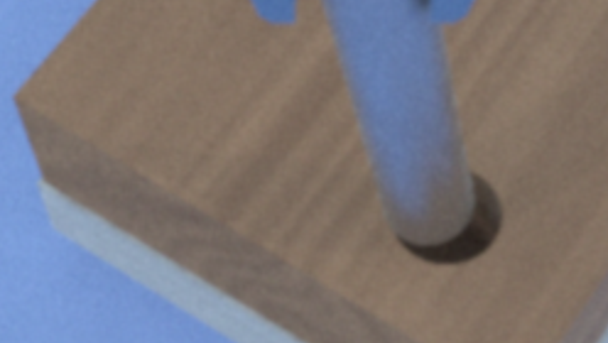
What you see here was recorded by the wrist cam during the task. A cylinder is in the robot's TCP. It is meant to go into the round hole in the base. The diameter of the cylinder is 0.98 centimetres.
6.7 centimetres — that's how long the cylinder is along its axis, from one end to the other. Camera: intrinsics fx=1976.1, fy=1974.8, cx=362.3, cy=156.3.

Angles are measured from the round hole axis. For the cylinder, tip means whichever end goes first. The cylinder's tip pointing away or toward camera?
away
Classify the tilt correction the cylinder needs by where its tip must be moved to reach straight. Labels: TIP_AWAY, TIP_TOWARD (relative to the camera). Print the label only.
TIP_TOWARD
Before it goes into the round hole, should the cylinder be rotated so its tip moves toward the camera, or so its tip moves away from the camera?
It should be rotated so its tip moves toward the camera.
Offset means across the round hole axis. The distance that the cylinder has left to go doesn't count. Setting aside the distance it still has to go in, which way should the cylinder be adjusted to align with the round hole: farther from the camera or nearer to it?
Farther
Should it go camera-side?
No.
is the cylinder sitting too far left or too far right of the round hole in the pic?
too far left
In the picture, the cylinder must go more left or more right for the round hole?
More right
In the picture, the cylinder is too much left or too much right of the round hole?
Too much left
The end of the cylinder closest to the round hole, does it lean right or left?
It leans right.
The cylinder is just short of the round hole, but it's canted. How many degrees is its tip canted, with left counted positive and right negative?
-5.3°
